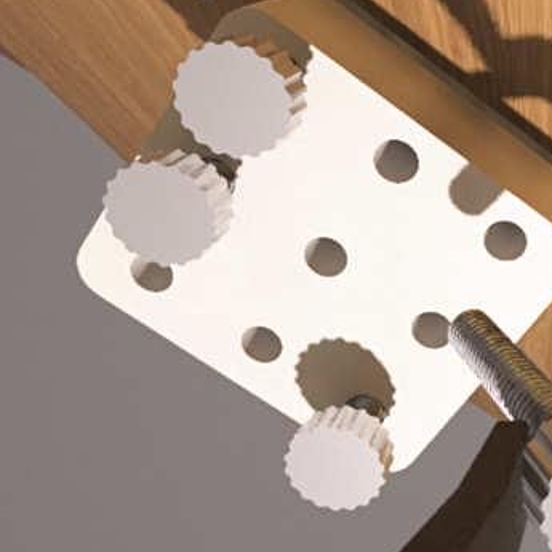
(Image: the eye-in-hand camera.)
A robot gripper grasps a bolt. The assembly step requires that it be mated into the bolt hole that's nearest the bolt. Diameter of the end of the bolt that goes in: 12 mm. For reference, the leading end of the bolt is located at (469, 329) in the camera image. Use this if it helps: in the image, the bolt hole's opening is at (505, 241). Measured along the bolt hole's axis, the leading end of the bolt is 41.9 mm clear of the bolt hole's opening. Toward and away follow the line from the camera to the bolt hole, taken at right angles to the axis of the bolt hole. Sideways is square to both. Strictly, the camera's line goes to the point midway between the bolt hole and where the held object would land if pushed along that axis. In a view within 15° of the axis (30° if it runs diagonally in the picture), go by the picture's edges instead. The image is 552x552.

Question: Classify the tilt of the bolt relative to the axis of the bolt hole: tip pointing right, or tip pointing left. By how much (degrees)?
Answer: left, 29 degrees
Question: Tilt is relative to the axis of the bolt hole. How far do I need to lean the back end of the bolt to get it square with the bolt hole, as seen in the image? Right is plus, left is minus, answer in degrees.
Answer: -29°
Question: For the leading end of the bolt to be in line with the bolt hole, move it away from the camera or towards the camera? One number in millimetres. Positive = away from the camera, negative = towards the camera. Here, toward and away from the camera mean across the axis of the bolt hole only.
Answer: -7.2
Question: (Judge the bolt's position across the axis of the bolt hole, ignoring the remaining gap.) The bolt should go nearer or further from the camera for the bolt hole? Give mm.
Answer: Nearer, 7.2 mm.
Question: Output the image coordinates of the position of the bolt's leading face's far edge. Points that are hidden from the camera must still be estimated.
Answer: (463, 350)
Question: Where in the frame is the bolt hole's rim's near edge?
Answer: (513, 221)
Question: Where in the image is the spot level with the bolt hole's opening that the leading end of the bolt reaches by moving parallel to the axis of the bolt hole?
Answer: (496, 261)
